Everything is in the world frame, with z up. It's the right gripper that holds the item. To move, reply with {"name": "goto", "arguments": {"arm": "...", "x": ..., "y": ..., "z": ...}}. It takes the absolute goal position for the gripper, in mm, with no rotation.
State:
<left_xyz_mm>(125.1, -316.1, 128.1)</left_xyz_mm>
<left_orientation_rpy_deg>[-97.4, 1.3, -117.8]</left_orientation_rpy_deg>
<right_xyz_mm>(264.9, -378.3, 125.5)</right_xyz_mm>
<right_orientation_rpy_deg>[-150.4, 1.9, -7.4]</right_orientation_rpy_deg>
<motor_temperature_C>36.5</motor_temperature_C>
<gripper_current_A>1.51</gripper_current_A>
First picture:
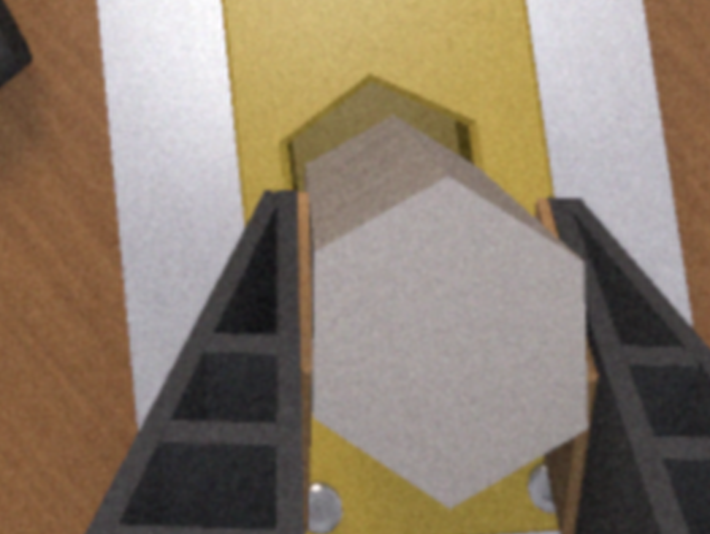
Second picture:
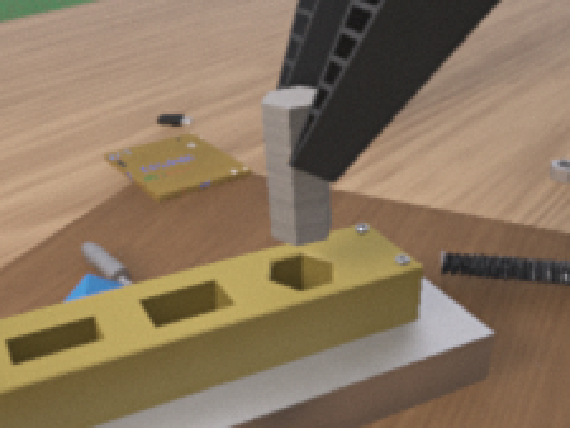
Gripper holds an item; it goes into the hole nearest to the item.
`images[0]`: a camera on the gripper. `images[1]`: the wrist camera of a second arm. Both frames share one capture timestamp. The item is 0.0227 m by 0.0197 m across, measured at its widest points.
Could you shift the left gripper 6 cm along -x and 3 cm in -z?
{"name": "goto", "arguments": {"arm": "left", "x": 65.1, "y": -316.1, "z": 98.1}}
